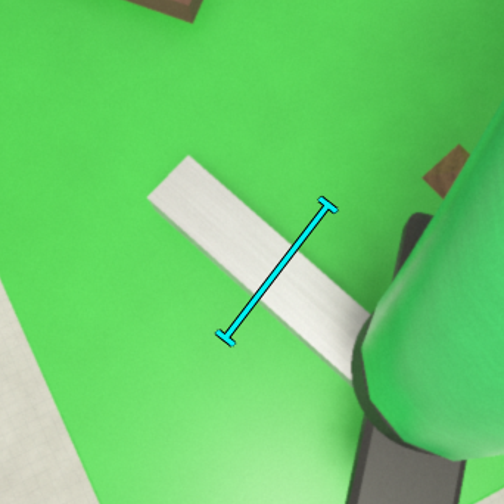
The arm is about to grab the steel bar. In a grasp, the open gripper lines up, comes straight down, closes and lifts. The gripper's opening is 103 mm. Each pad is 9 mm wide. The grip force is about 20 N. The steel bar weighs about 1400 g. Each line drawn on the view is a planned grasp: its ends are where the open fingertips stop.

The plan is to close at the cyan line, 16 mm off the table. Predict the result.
It's held firmly, and lifts cleanly.
